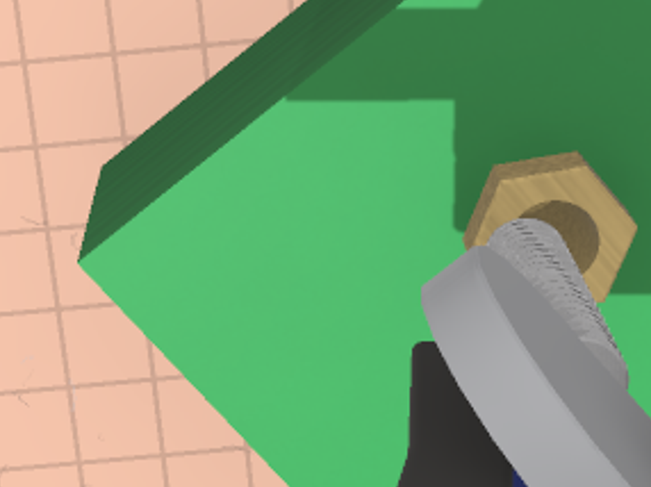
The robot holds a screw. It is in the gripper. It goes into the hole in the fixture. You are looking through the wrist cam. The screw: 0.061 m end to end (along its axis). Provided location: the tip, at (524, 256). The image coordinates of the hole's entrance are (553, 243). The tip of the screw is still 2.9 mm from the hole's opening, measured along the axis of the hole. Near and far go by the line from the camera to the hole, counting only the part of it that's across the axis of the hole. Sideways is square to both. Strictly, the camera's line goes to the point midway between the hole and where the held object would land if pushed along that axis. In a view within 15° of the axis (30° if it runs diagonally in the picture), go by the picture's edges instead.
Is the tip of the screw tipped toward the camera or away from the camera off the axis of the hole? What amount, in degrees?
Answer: away, 1 degree
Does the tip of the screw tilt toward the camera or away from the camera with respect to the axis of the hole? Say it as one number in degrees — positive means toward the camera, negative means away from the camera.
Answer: -1
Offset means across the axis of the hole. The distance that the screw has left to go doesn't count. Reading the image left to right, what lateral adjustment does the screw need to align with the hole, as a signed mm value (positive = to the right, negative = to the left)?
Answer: +3.7 mm
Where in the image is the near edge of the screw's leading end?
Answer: (508, 220)
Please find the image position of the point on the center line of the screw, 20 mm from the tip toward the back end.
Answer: (557, 335)
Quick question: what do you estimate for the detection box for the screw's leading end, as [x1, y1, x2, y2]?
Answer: [482, 217, 565, 294]
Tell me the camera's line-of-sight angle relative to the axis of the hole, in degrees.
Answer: 27 degrees
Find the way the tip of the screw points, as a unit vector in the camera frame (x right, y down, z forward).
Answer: [0.00, -0.21, 0.98]
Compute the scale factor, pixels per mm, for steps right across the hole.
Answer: 8.6
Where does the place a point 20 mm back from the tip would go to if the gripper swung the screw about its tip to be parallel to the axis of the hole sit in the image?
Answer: (560, 339)
